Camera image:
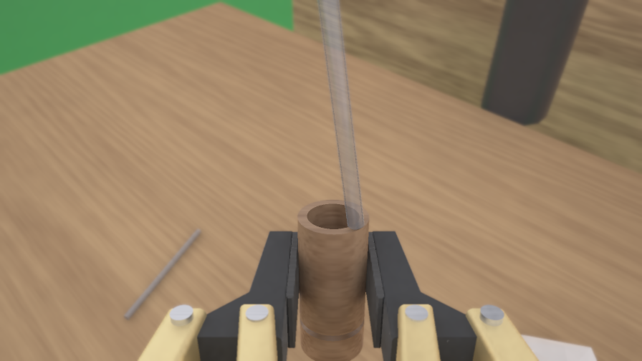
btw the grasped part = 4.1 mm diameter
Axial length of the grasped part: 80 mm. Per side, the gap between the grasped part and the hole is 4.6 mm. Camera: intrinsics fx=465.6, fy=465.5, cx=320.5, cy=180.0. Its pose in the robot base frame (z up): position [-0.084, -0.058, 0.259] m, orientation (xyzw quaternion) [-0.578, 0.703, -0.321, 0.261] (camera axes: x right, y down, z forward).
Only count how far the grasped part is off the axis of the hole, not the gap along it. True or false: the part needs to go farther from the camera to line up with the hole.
True
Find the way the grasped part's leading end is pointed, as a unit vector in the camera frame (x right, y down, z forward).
[0.14, 0.86, 0.49]
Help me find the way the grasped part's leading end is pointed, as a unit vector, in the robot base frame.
[-0.22, -0.10, -0.97]
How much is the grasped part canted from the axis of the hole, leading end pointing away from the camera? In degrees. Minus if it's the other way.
6
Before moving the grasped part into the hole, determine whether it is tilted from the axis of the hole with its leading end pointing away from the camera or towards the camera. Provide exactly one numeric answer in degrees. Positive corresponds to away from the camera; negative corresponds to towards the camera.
6
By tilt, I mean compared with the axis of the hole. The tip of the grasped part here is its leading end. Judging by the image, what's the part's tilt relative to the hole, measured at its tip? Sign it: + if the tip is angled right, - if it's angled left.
8°
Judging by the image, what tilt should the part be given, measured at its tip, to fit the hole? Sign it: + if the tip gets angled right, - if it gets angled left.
-8°
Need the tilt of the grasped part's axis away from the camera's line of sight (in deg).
55 degrees
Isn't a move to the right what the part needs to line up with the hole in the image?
No
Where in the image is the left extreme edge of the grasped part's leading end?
[347, 225]
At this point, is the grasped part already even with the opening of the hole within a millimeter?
yes
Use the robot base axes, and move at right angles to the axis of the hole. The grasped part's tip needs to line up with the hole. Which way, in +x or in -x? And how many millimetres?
+x, 6.0 mm
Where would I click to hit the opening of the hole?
[333, 215]
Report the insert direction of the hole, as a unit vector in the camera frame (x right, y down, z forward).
[0.00, 0.91, 0.41]
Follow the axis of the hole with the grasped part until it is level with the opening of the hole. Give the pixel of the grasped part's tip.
[355, 226]
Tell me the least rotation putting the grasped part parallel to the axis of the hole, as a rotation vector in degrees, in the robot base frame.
[8, 3, -2]
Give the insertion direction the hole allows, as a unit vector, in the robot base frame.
[-0.28, 0.05, -0.96]
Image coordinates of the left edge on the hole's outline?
[307, 215]
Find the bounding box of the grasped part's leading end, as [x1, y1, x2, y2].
[347, 219, 364, 229]
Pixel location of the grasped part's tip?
[355, 224]
